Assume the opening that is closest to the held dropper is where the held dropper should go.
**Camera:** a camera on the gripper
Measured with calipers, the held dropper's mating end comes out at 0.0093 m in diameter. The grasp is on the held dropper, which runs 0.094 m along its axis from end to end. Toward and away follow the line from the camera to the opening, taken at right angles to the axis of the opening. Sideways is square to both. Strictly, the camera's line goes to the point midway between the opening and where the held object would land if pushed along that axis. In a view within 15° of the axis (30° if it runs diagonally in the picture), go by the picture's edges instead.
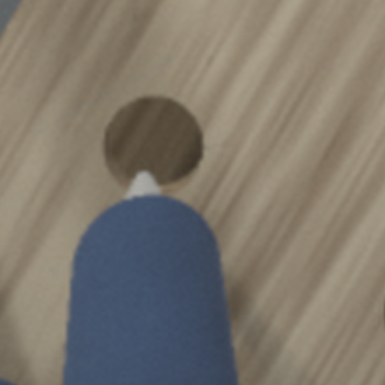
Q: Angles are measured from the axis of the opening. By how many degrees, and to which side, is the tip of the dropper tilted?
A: 9° to the left
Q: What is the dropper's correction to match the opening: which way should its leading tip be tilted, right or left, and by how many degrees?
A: Right, 9 degrees
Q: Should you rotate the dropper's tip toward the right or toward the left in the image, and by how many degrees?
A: Toward the right, 9°
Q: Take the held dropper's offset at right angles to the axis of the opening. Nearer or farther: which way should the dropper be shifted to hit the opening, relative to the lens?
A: Nearer
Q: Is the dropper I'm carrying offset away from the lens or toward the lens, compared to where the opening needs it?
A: It's offset away from the lens.
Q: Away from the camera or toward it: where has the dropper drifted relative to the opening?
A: Away from it
